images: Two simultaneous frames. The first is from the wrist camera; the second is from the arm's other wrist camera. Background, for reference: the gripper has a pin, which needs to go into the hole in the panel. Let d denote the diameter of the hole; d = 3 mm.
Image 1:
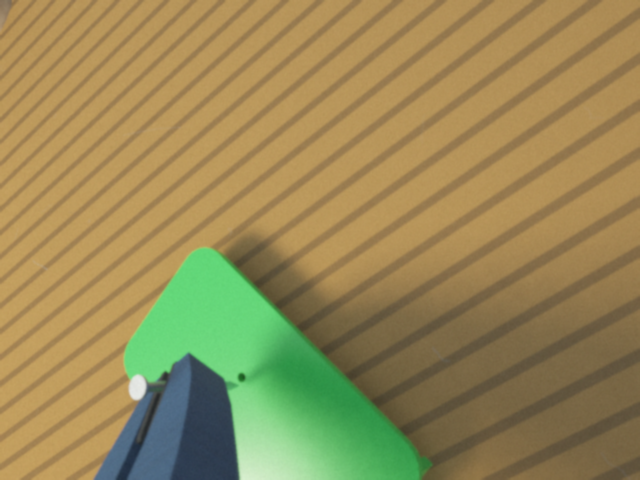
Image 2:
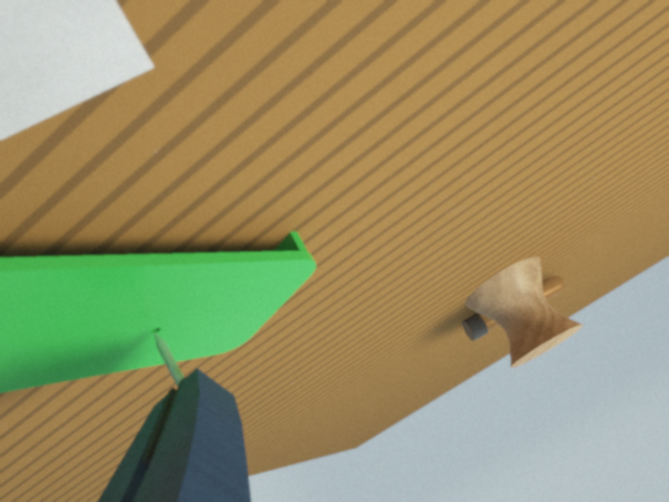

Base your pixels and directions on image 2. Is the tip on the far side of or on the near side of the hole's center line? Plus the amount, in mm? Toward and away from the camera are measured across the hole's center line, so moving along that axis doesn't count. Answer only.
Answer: 2 mm to the near side

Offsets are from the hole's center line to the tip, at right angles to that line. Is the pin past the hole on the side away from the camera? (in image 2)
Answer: No

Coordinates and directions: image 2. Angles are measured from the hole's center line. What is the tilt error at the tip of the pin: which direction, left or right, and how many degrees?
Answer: Left, 6°

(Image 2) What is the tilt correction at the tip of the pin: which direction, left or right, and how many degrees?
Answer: Right, 6°

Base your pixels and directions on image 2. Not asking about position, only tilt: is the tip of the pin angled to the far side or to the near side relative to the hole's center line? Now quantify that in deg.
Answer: 3° to the near side

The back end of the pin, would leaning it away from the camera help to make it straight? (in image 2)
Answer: No
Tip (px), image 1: x=238, y=385
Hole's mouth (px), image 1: x=241, y=377
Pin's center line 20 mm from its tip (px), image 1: x=190, y=386
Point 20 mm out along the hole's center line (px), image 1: x=199, y=382
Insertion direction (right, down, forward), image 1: [0.45, 0.15, 0.88]
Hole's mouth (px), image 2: x=155, y=330
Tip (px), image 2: x=154, y=332
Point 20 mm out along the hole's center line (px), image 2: x=180, y=396
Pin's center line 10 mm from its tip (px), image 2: x=171, y=363
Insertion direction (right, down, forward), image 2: [-0.45, -0.80, 0.40]
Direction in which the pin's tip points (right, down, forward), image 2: [-0.54, -0.78, 0.32]
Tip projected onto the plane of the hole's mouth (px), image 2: x=152, y=328
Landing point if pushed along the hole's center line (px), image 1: x=241, y=385

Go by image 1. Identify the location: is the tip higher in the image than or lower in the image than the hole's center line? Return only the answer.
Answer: Lower

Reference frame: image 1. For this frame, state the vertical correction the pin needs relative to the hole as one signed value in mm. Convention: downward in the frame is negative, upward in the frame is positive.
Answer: +2 mm
